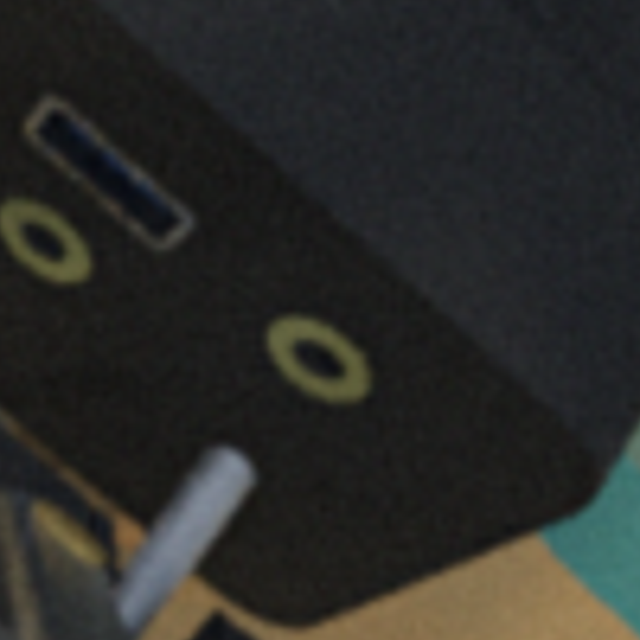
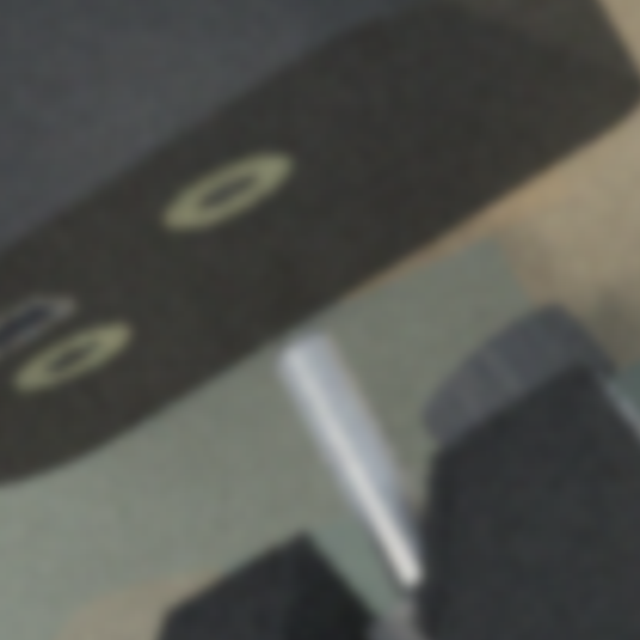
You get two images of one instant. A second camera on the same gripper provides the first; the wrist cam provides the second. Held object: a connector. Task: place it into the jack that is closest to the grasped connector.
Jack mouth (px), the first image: [318, 360]
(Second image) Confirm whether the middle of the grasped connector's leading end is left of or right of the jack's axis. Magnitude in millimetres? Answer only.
Left, 0.3 mm
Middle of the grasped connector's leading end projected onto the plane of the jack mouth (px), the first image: [306, 358]
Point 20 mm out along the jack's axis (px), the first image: [177, 560]
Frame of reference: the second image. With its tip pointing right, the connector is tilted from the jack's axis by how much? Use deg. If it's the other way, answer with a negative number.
-1
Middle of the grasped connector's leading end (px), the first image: [234, 460]
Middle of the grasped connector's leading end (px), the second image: [298, 340]
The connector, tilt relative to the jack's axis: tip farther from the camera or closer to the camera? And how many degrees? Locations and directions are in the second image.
Closer, 2 degrees
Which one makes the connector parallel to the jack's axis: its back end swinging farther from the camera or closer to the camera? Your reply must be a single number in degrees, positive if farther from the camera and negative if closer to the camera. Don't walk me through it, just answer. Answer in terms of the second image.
-2
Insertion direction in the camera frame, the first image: [0.54, -0.74, 0.40]
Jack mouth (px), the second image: [227, 192]
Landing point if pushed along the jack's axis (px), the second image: [224, 198]
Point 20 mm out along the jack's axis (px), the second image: [371, 469]
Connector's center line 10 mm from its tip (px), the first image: [159, 563]
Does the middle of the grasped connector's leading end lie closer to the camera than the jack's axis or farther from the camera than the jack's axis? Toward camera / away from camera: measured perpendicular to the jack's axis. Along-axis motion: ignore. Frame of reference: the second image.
Farther
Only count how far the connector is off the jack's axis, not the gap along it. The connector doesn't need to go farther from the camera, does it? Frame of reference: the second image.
No, it doesn't.
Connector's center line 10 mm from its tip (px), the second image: [373, 480]
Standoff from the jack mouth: 10.5 mm
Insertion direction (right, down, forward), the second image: [-0.47, -0.85, 0.24]
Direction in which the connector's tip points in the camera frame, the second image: [-0.48, -0.85, 0.21]
